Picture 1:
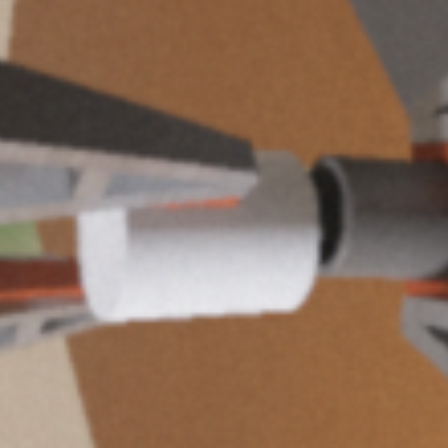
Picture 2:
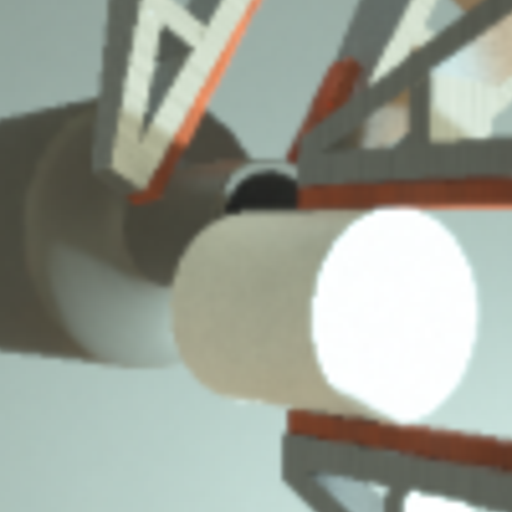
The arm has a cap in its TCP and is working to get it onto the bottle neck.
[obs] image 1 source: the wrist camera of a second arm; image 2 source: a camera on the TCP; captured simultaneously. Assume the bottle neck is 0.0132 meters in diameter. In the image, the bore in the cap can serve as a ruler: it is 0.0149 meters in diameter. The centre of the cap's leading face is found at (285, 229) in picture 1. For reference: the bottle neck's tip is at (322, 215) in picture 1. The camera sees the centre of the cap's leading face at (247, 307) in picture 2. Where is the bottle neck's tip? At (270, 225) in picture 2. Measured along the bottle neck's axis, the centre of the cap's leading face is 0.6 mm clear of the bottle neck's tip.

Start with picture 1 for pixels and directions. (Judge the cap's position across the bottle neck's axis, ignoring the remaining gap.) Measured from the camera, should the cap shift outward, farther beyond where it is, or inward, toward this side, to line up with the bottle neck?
Inward
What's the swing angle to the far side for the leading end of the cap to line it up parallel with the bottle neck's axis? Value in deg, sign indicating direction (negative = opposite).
-2
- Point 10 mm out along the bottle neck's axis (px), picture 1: (234, 212)
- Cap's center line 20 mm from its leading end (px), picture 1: (115, 235)
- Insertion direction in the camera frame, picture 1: [0.90, -0.05, 0.44]
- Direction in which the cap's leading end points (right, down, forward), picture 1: [0.89, -0.10, 0.45]
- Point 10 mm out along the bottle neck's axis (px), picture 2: (331, 223)
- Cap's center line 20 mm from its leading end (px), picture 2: (385, 315)
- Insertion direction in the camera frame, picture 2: [-0.52, -0.17, 0.84]
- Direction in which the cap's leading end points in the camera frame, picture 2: [-0.56, -0.17, 0.81]
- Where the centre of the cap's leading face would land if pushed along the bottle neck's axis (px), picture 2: (244, 306)
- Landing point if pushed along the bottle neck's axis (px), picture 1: (290, 230)
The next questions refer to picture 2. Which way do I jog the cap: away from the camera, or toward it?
away
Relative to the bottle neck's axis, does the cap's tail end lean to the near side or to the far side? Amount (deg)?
Far side, 3°
